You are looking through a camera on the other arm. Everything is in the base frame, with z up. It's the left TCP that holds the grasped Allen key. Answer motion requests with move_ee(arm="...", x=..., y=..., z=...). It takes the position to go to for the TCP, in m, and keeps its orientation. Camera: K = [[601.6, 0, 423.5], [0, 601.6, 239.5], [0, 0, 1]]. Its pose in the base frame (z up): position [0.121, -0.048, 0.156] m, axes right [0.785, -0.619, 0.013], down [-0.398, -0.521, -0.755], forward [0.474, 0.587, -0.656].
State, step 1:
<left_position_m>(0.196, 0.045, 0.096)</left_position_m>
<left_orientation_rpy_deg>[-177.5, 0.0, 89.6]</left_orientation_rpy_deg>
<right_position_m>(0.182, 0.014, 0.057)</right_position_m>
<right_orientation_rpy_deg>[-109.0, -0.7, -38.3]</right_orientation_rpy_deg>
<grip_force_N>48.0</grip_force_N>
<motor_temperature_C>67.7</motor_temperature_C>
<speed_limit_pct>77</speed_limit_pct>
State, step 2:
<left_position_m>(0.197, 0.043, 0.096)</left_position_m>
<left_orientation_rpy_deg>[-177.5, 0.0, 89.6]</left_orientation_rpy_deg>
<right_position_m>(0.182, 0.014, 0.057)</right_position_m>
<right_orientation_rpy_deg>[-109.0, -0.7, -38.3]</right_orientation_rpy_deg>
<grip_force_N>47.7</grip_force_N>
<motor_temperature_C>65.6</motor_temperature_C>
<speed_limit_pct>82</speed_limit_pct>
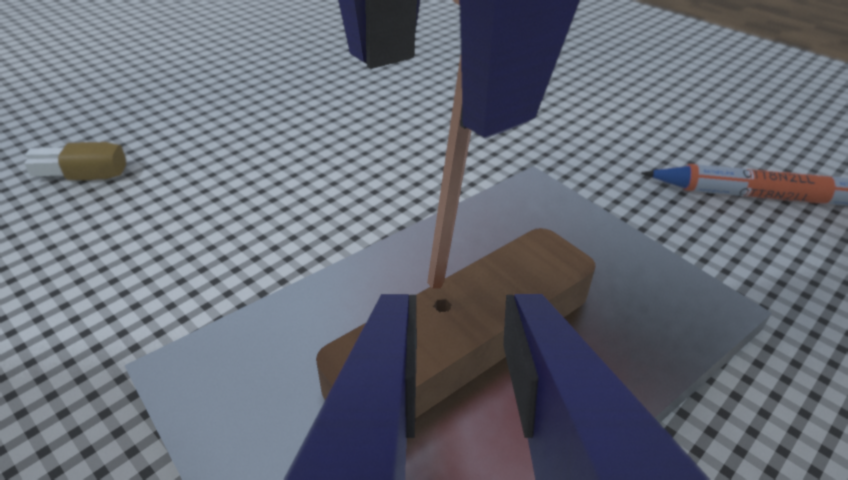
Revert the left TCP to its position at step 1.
move_ee(arm="left", x=0.196, y=0.045, z=0.096)

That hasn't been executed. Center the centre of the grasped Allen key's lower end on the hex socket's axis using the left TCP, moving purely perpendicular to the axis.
move_ee(arm="left", x=0.201, y=0.044, z=0.096)

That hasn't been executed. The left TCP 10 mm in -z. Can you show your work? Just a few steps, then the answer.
Now at (0.197, 0.043, 0.096)
Move by (0.000, 0.000, -0.010)
x: 0.197 + 0.000 = 0.197
y: 0.043 + 0.000 = 0.043
z: 0.096 - 0.010 = 0.086
Answer: move_ee(arm="left", x=0.197, y=0.043, z=0.086)

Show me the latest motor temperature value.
65.6 C
